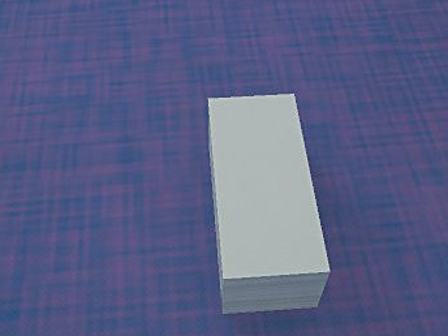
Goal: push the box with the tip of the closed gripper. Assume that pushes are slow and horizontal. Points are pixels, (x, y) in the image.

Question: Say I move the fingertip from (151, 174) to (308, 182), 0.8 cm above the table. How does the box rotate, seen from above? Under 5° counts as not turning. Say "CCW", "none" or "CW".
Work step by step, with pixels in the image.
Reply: In the image, it goes mostly right.
The center of mass is at (260, 198). Projected to the push's height, it's at (259, 206).
The push's line passes above the center of mass.
Pushing right, above the center of mass, turns it clockwise.
Answer: CW
